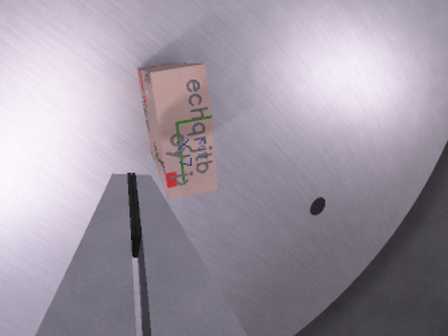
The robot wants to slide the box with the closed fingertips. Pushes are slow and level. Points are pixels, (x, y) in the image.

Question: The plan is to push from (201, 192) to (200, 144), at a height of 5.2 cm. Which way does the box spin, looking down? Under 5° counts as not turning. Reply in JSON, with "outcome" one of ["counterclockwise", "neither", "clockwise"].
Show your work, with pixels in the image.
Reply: In the image, it goes mostly up.
The center of mass is at (172, 120). Projected to the push's height, it's at (175, 123).
The push's line passes right of the center of mass.
Pushing up, right of the center of mass, turns it counterclockwise.
Answer: {"outcome": "counterclockwise"}
